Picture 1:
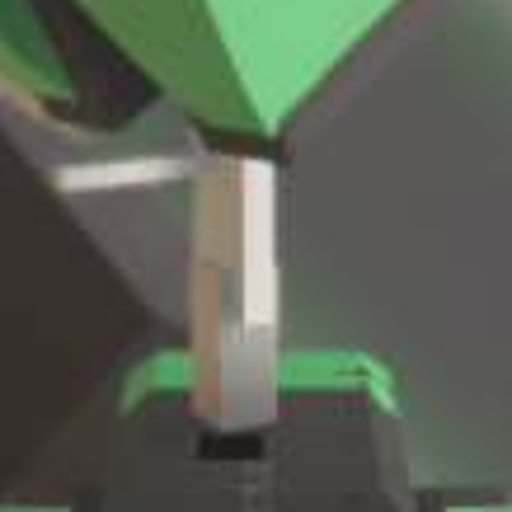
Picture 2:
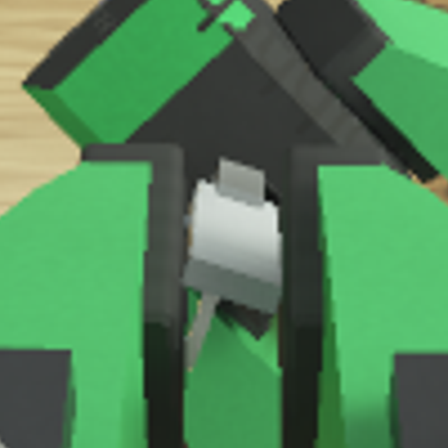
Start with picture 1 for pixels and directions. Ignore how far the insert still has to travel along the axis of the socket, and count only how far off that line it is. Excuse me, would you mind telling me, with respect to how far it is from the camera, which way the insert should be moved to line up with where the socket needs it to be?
Nearer the camera
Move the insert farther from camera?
No
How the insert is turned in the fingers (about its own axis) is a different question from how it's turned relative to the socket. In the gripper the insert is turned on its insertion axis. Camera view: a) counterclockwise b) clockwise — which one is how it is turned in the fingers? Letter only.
b
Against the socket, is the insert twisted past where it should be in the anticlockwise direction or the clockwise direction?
anticlockwise
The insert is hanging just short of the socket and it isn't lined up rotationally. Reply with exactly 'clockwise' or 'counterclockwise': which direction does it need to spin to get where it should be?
clockwise
